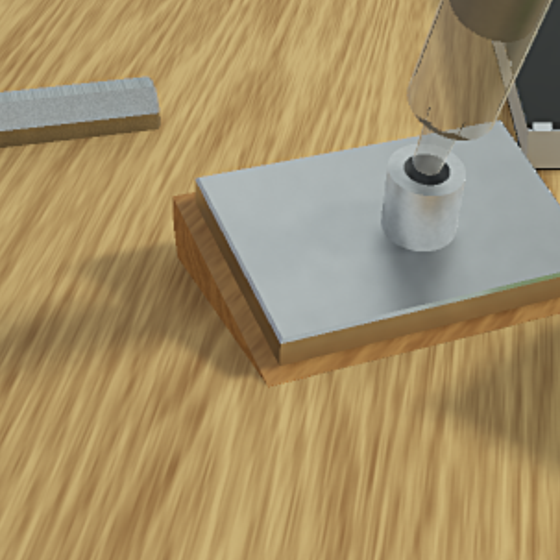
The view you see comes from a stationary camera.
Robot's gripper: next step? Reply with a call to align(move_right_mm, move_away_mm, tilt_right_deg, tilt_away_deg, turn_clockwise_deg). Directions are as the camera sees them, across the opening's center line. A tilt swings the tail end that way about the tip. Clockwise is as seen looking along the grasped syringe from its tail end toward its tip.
align(0.1, 1.2, -10, 9, 0)
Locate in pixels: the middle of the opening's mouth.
[427, 169]
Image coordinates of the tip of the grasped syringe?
[427, 163]
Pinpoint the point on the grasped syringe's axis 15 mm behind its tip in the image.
[456, 93]
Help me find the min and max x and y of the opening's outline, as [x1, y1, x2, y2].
[403, 154, 450, 185]
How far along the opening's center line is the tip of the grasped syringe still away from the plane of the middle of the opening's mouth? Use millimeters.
2.2 mm
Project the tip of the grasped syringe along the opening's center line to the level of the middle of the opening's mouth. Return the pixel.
[425, 174]
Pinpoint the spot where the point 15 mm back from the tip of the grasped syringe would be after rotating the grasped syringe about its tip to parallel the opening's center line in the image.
[439, 78]
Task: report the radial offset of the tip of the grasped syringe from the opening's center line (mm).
1.2 mm
